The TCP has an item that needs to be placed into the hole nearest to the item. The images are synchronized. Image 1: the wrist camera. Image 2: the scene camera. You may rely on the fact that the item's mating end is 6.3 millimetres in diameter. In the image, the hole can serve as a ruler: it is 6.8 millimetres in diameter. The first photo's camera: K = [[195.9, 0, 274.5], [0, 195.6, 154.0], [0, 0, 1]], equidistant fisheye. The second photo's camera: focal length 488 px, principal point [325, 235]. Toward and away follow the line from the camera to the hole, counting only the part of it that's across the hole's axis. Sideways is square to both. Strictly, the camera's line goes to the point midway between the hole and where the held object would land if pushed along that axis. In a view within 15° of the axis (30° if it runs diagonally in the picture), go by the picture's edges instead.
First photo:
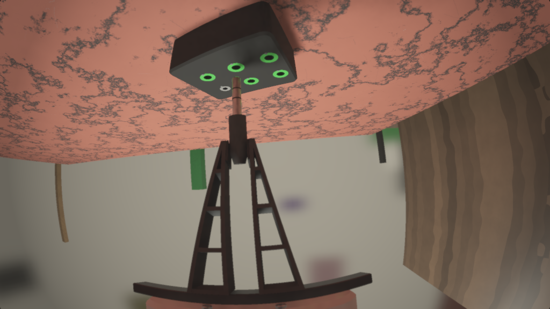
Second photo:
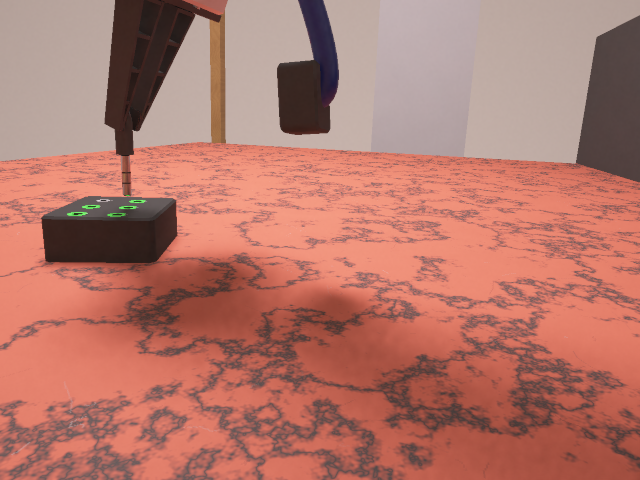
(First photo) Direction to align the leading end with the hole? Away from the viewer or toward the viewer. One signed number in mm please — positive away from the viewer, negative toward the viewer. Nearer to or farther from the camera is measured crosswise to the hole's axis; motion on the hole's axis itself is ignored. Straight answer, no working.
0
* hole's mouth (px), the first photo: [236, 67]
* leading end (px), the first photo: [236, 77]
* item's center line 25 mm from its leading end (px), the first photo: [237, 110]
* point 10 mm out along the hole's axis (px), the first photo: [236, 79]
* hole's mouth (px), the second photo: [128, 207]
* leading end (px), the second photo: [127, 195]
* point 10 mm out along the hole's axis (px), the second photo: [127, 194]
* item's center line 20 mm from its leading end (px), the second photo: [125, 168]
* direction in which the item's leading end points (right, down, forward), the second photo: [-0.04, 0.97, 0.24]
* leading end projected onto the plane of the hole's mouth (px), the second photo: [128, 207]
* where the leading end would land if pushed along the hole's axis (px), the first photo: [236, 67]
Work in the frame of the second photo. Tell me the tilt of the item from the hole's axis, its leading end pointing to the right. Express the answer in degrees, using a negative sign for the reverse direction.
0
